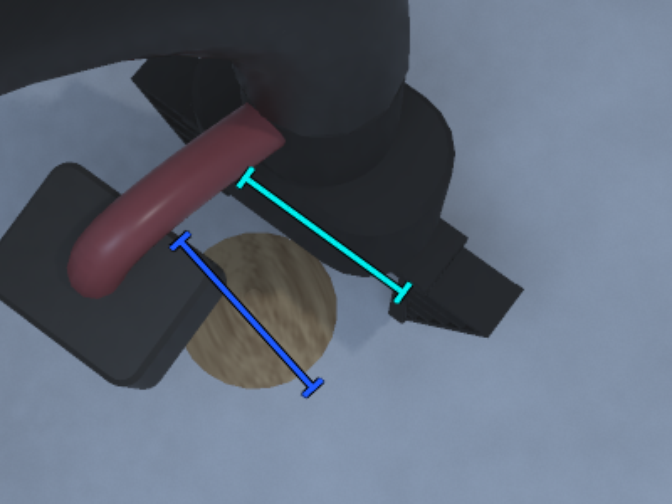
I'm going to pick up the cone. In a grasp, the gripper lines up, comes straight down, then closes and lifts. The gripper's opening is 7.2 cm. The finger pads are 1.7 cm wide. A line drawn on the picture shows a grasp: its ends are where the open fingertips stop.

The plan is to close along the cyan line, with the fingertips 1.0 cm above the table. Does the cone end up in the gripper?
No
